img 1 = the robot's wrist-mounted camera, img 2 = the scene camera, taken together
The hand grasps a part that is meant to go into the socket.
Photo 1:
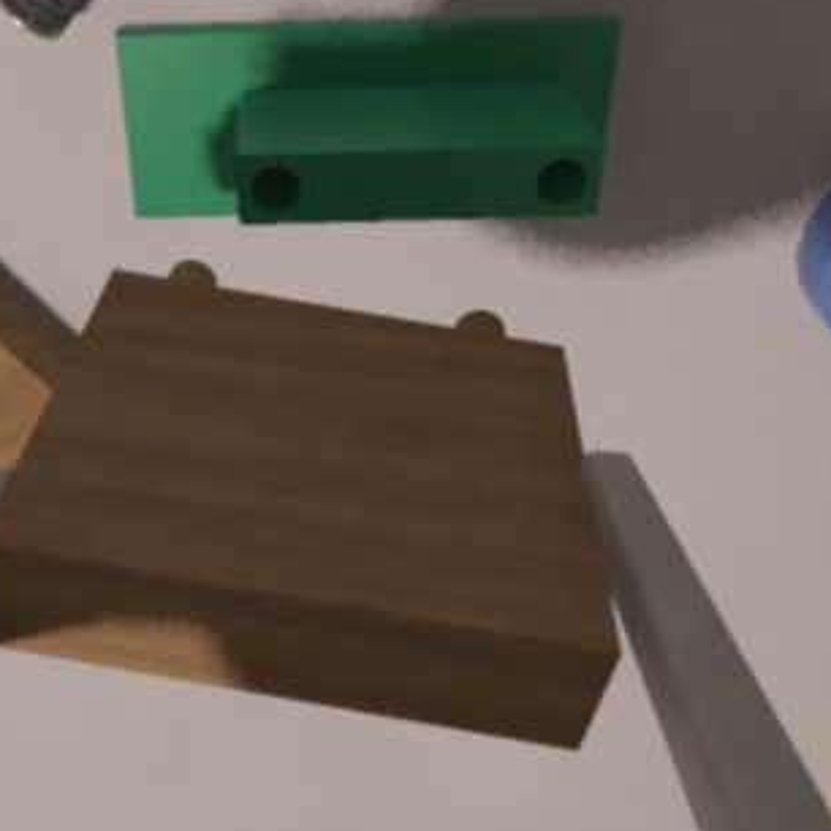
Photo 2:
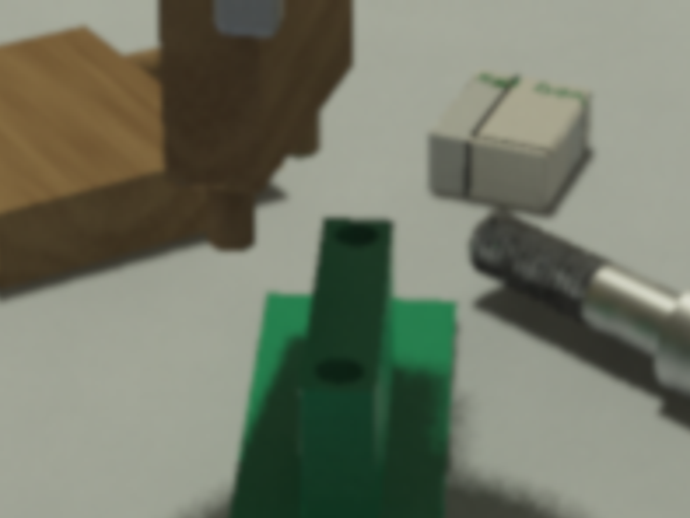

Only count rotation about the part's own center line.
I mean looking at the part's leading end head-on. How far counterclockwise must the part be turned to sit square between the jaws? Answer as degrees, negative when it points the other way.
-9
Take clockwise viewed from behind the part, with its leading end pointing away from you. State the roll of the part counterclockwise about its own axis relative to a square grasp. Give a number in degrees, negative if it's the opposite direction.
-9
